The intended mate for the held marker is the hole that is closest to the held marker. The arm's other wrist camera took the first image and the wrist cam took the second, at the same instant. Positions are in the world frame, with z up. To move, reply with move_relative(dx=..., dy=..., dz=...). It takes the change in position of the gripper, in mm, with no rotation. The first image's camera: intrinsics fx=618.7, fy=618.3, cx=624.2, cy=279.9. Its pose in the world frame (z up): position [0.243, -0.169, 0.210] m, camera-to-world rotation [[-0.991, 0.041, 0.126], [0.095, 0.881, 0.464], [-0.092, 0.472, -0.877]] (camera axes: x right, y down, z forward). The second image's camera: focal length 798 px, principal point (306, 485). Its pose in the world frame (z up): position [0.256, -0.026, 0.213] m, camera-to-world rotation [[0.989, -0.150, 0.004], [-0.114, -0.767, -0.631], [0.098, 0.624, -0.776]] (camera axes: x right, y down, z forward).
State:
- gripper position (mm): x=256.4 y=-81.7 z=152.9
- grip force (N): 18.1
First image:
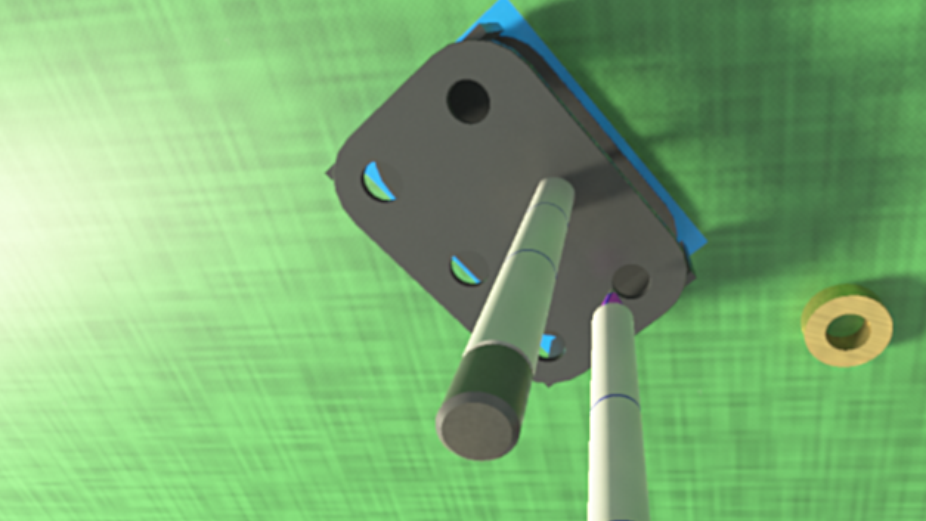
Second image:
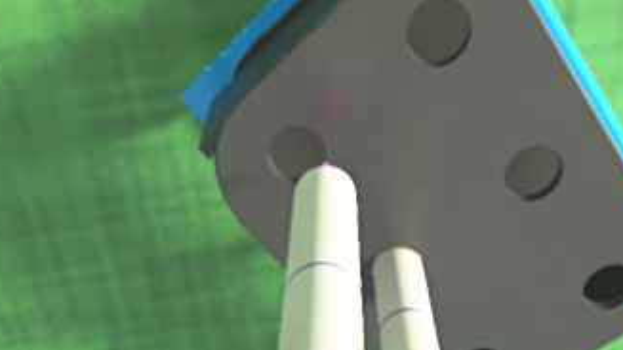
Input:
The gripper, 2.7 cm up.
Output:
move_relative(dx=0.0, dy=0.0, dz=27.0)
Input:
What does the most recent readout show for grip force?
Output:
18.1 N
